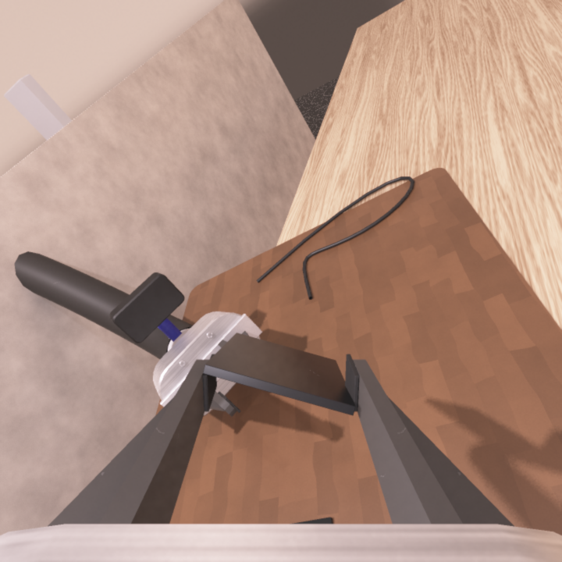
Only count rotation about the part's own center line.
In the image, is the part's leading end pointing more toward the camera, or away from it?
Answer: away
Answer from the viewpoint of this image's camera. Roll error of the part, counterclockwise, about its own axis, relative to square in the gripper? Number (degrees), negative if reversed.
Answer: -15
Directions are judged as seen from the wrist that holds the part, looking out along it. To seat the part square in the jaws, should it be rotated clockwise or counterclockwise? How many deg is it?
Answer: counterclockwise, 15°
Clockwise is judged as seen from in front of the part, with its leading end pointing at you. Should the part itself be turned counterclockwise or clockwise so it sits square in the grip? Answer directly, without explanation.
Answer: clockwise
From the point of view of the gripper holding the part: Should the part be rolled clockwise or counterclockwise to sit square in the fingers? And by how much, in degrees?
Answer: counterclockwise, 15°
